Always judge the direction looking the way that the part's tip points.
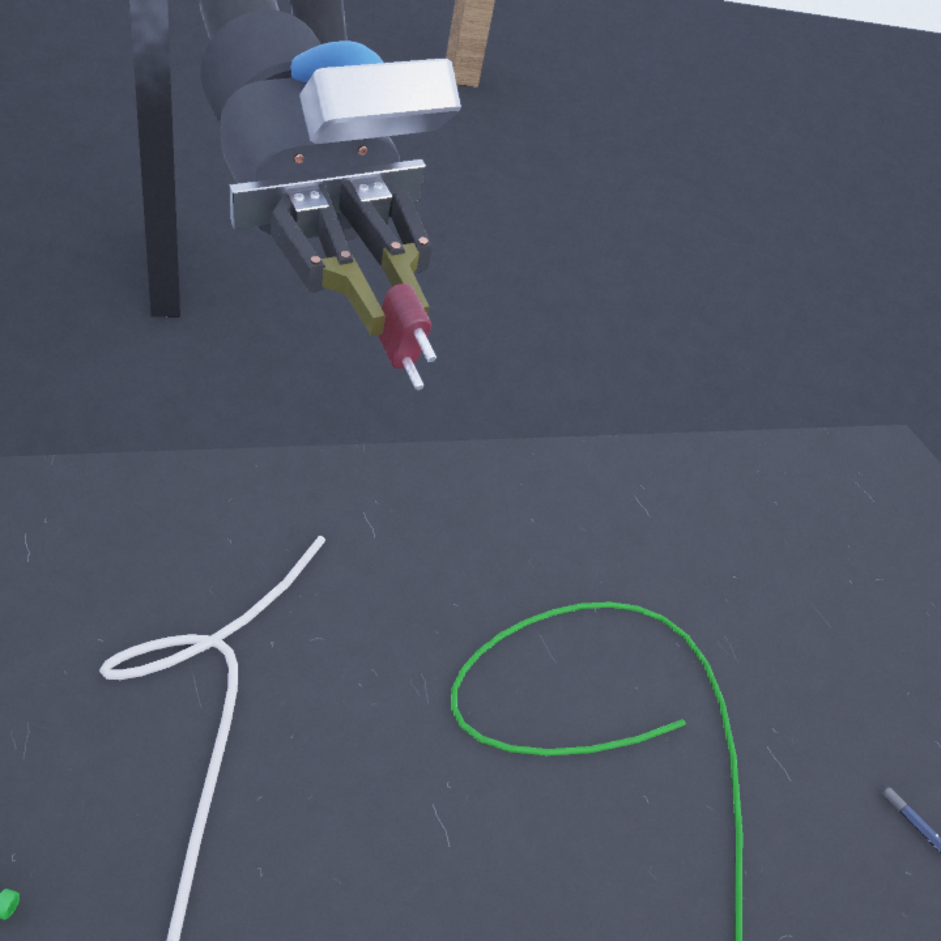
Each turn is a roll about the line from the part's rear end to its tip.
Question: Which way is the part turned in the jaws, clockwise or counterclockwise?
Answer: counterclockwise

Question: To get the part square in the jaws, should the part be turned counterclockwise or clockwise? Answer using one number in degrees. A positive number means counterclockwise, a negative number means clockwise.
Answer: -10

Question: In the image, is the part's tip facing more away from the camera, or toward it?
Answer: toward
